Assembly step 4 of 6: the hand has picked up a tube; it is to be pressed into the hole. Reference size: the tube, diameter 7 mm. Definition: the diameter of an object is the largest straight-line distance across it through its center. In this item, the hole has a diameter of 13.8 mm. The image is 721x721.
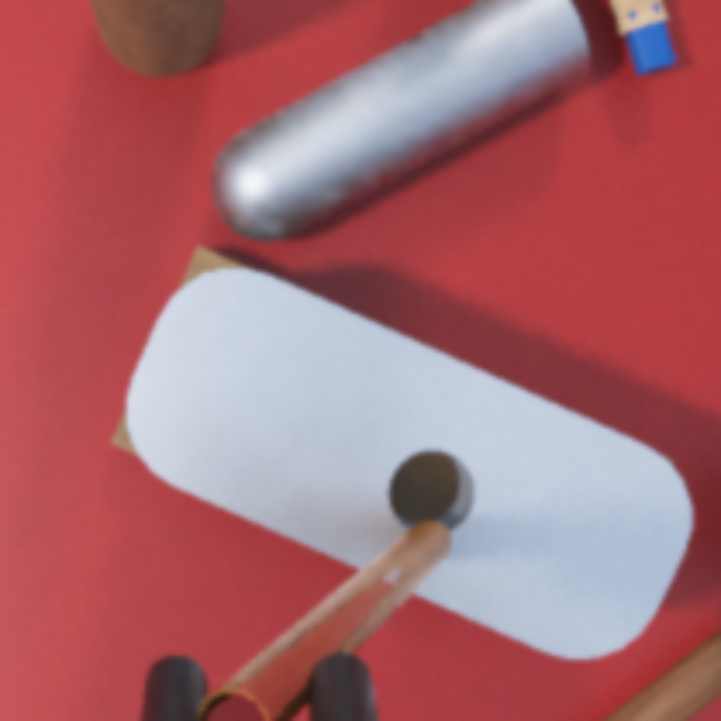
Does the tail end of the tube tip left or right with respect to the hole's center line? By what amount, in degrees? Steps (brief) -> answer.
Leading end at (430, 542)
50 mm back along its center line: (364, 603)
If it were straight, that would be at (477, 595)
The difference has a component of 110.8 px left
At about 8.05 px/mm, that's 110.8 / 8.05 = 13.8 mm
Its tail end leans asin(13.8 / 50) = 16° that way, so its leading end points right
=> Left, 16°
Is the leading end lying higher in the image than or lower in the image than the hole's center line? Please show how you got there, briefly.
Leading end at (430, 542), hole at (431, 493)
Gap along the axis ≈ 3.9 mm
Pushed straight in, it lands at (427, 538)
Its miss has a component of 45.9 px down in the image
Scale that way ≈ 6.24 px/mm
Offset = 45.9 / 6.24 = 7.4 mm
=> Lower
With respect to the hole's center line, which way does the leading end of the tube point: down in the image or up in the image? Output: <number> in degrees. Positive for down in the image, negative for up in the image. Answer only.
-2
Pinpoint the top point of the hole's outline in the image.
(432, 449)
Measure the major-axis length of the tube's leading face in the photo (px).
45 px
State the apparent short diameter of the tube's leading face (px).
43 px
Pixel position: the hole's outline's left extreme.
(388, 492)
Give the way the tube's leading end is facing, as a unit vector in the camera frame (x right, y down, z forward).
[0.29, -0.13, 0.95]
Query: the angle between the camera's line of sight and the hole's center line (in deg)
9°
